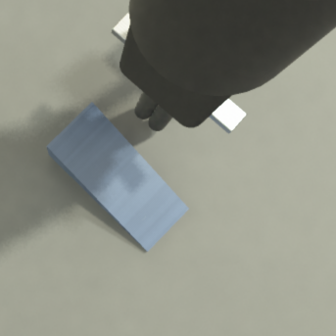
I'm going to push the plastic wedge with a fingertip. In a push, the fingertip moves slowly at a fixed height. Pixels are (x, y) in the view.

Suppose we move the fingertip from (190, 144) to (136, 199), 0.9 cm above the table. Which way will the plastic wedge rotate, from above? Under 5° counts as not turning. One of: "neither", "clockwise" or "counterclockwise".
clockwise
